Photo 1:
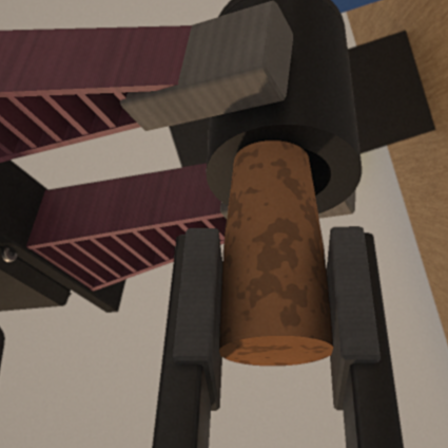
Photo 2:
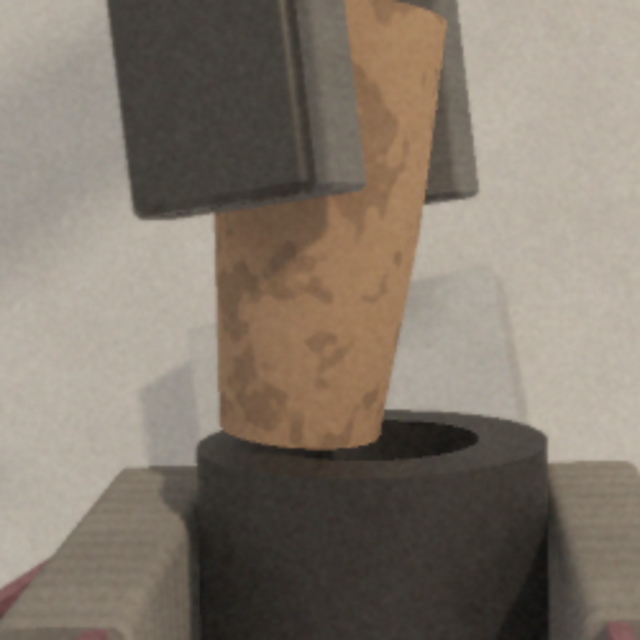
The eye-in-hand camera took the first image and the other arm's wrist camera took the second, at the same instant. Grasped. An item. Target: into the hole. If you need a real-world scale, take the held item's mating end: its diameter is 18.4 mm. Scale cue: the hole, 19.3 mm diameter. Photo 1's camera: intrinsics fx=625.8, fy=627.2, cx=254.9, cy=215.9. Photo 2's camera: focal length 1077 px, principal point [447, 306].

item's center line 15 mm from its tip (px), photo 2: [314, 266]
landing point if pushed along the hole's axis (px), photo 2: [300, 439]
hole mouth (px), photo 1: [283, 176]
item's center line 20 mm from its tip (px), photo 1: [273, 255]
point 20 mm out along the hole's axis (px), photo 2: [371, 219]
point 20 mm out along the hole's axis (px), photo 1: [286, 262]
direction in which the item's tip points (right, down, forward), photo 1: [-0.01, -0.89, 0.45]
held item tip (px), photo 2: [300, 428]
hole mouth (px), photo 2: [374, 438]
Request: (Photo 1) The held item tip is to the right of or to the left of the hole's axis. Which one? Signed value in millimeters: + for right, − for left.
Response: -2.4
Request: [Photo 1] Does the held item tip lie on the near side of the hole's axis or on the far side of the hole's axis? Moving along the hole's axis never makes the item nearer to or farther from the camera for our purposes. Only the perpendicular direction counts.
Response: near side
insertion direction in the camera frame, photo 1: [0.00, -0.83, 0.55]
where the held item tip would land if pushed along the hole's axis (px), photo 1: [271, 157]
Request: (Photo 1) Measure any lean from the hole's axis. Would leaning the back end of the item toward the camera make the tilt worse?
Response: No
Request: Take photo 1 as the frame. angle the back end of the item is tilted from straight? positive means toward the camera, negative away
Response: -7°
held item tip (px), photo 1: [271, 161]
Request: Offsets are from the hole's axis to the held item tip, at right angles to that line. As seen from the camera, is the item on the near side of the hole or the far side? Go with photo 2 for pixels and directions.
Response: far
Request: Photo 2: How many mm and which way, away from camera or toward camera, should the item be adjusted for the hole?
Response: 0.8 mm toward the camera.
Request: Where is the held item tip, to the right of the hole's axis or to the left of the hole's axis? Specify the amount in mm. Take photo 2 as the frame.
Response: 6.7 mm left
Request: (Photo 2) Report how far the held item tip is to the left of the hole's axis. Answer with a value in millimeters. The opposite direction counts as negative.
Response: 6.7
